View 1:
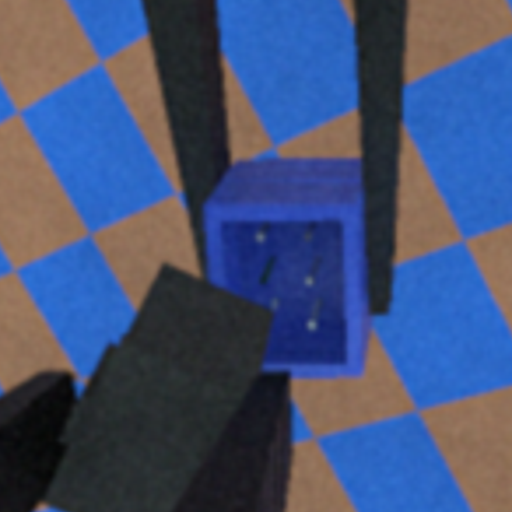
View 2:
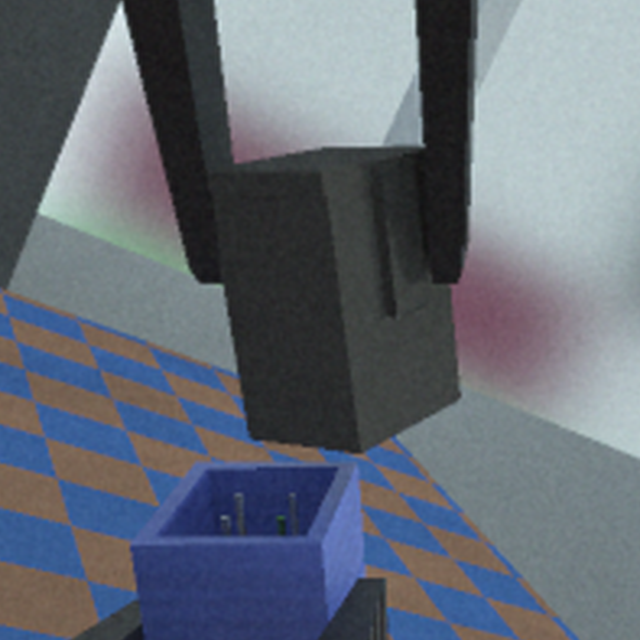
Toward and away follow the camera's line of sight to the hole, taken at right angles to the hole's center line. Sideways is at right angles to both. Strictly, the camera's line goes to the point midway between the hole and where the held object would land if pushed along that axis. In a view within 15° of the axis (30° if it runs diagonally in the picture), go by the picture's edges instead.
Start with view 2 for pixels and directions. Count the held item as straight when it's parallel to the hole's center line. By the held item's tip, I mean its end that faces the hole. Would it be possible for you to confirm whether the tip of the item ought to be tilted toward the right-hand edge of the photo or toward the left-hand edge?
It ought to be tilted toward the left-hand edge.
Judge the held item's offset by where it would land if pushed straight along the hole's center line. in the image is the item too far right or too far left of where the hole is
too far right
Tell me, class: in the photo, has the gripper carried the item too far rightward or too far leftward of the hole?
It has carried it too far rightward.
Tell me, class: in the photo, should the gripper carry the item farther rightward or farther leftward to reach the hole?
It should carry it farther leftward.
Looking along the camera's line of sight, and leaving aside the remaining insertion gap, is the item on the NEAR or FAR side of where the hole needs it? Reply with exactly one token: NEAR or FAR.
FAR
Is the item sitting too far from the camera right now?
Yes
